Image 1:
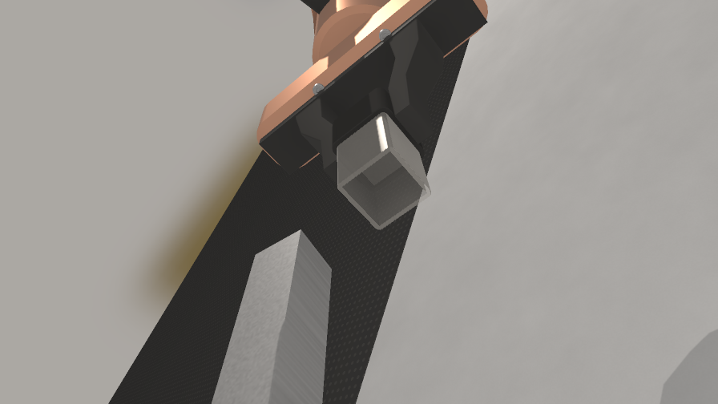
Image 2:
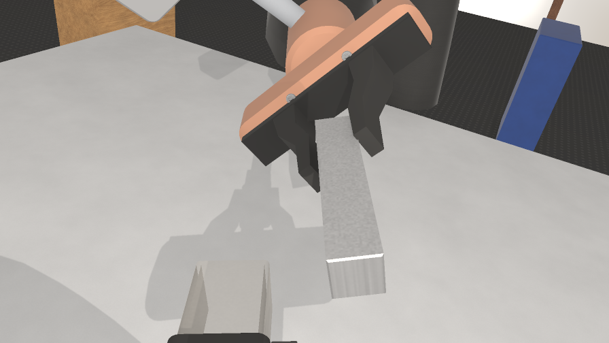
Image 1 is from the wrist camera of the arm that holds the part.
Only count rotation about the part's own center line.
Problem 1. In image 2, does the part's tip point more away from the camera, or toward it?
toward

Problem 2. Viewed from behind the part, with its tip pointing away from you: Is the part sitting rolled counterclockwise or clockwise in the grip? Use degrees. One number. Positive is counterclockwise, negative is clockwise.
31

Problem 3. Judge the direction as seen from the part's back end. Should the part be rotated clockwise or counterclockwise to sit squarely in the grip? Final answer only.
clockwise
